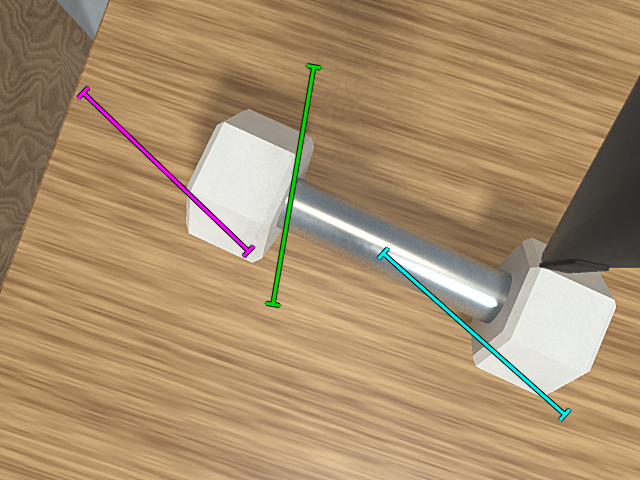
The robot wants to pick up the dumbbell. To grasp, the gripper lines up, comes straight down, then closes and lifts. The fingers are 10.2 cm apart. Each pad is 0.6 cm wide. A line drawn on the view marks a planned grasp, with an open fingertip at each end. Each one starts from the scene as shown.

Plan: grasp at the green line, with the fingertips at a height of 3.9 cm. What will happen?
It slips out of the fingers as they lift.

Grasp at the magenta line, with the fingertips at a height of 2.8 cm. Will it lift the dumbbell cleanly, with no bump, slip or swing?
No.

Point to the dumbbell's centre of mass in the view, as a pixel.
(392, 249)
